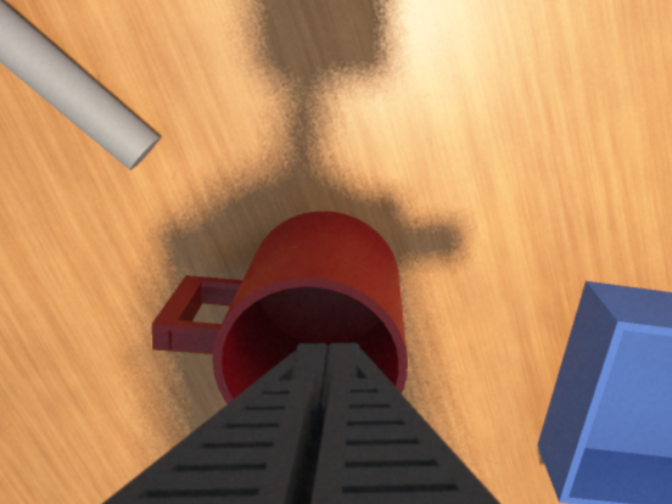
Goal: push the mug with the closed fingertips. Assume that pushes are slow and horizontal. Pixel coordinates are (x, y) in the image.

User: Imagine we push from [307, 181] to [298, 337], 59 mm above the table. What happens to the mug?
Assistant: It slides along with almost no turn.
